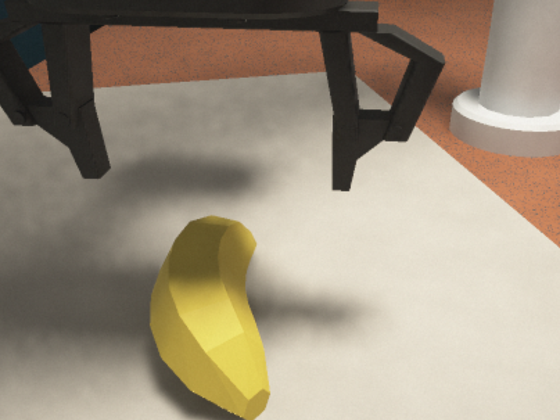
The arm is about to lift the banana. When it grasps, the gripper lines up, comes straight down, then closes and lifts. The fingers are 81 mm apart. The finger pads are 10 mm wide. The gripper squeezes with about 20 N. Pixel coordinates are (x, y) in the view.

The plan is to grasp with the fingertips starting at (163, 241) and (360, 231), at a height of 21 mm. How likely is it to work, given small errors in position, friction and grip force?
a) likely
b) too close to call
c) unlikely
c
